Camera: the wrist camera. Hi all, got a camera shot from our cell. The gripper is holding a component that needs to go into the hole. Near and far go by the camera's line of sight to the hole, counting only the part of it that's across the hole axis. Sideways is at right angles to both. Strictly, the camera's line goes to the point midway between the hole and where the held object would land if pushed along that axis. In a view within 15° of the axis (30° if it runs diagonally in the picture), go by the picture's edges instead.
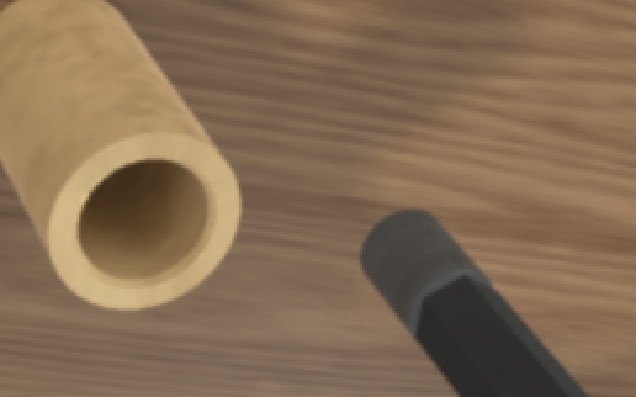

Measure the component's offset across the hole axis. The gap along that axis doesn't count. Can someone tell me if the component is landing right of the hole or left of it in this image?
It's landing right of it.

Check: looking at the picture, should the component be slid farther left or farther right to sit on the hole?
Farther left

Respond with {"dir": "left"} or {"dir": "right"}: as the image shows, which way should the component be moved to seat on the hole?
{"dir": "left"}
